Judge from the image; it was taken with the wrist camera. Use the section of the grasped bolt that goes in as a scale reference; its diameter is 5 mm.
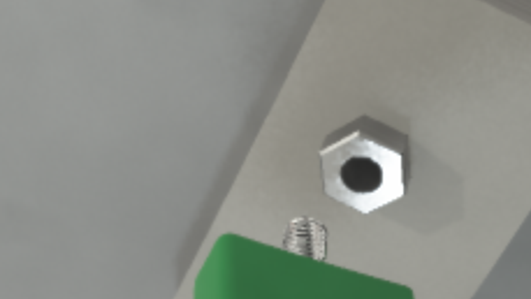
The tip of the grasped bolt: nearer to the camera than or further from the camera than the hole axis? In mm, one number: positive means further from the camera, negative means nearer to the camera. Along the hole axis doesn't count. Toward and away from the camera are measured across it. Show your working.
Tip at (306, 233), hole at (361, 175)
Gap along the axis ≈ 18.9 mm
Pushed straight in, it lands at (337, 155)
Its miss has a component of 10.6 px nearer to the camera
Scale that way ≈ 6.64 px/mm
Offset = 10.6 / 6.64 = 1.6 mm
So: -1.6
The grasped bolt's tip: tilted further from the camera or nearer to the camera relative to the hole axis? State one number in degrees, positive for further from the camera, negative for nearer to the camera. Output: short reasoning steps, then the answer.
If it were straight, the grasped bolt would be seen about 35° from end-on
It's seen about 37° from end-on
Its back end leans 37 - 35 = 2° further from the camera, so its tip points nearer to the camera
So: -2
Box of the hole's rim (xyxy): [340, 156, 383, 193]
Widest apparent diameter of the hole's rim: 44 px
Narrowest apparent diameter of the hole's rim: 37 px
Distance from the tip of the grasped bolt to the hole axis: 4.1 mm
